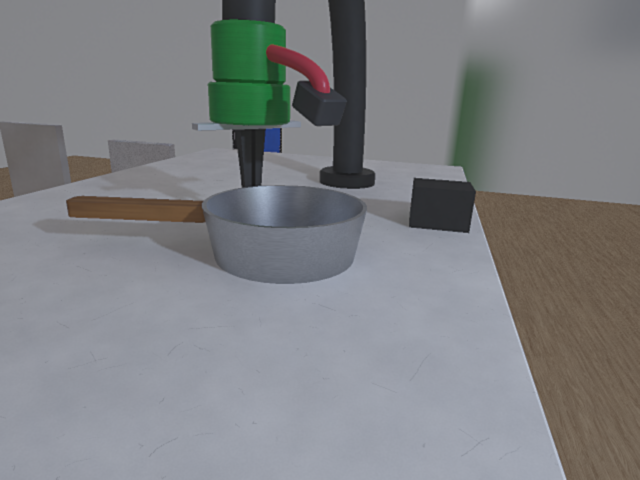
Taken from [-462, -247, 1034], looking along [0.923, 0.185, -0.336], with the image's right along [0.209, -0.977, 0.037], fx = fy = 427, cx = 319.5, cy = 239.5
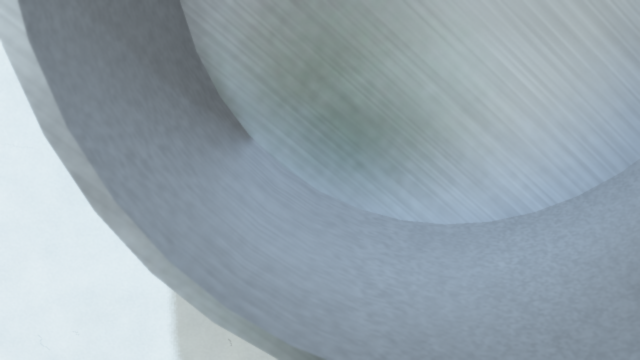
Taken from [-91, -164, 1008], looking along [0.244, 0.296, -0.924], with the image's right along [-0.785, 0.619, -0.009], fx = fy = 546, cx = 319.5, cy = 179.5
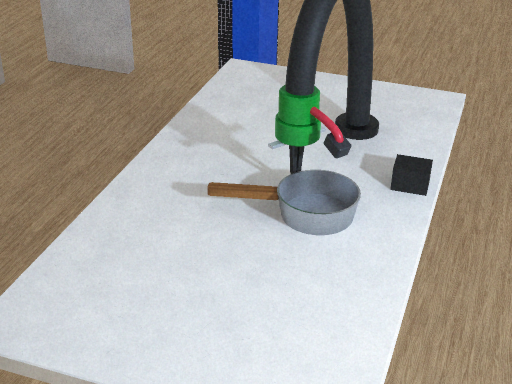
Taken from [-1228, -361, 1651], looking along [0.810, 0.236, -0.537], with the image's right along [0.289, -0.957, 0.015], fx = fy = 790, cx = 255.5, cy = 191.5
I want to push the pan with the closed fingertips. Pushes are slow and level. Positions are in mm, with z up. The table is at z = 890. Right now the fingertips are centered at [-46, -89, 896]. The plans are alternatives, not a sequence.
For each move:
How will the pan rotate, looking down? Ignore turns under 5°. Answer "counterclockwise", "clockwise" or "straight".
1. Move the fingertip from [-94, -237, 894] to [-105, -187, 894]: straight
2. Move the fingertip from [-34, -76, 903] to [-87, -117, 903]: straight
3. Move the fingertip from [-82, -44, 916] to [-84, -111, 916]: clockwise
